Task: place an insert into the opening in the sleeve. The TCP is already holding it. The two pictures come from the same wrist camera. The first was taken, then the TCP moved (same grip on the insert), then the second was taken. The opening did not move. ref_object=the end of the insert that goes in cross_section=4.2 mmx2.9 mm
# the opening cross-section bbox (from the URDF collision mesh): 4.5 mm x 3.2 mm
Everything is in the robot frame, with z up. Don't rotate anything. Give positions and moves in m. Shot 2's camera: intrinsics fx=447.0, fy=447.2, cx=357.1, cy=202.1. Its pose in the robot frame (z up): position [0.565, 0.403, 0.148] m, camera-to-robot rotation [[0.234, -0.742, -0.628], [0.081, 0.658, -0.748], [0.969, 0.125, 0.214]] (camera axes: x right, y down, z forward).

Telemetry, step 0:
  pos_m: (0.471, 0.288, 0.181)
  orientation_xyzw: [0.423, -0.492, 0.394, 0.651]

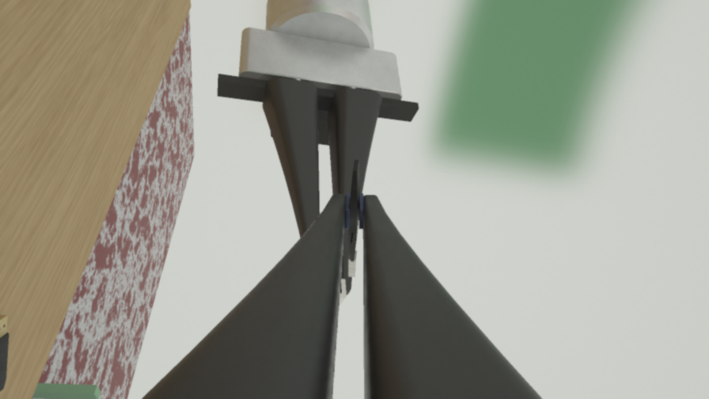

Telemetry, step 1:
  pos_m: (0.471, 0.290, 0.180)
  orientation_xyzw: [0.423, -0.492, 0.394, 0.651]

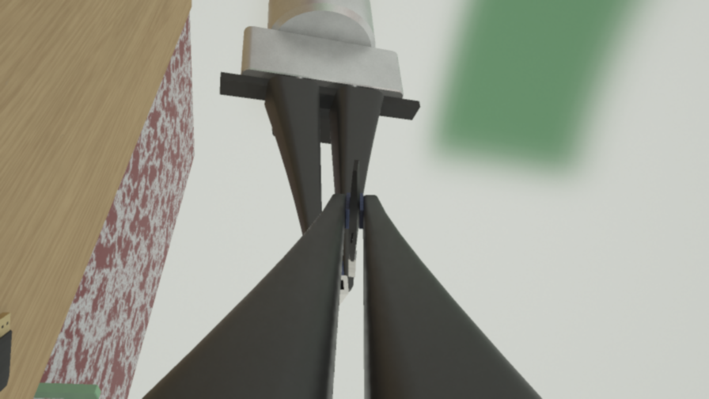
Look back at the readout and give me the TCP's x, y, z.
(0.471, 0.290, 0.180)
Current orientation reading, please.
[0.423, -0.492, 0.394, 0.651]
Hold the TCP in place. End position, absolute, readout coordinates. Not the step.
(0.471, 0.290, 0.180)
